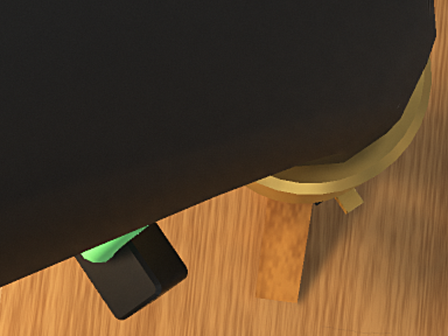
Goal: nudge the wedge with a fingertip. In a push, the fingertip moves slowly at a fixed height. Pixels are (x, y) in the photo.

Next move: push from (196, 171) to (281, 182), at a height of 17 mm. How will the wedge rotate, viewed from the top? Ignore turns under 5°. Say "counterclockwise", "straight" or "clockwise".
clockwise
